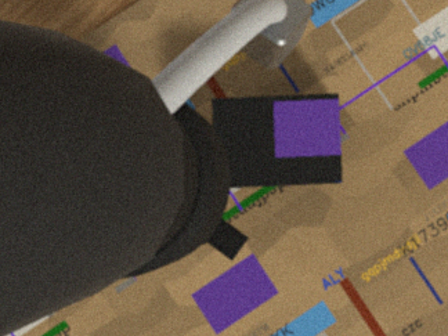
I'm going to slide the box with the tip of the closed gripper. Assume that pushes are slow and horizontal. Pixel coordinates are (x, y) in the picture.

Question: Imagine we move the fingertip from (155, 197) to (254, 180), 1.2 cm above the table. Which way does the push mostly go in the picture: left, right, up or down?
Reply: right

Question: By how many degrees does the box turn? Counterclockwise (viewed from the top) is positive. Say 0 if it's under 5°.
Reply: 20
